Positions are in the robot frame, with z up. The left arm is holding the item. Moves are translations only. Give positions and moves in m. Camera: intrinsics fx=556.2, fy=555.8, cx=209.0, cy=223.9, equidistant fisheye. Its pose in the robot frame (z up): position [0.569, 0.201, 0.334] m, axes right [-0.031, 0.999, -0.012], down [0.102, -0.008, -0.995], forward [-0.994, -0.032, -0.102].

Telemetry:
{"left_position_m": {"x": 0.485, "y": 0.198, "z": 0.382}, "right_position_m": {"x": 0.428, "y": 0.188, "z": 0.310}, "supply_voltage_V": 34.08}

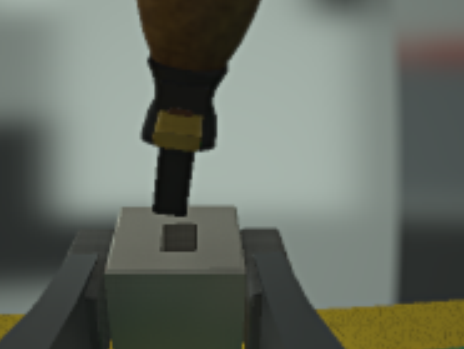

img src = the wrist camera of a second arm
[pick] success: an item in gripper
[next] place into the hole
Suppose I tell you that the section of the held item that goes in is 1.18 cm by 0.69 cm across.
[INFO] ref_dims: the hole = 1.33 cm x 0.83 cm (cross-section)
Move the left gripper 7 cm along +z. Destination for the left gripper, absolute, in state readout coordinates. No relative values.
{"x": 0.485, "y": 0.198, "z": 0.452}
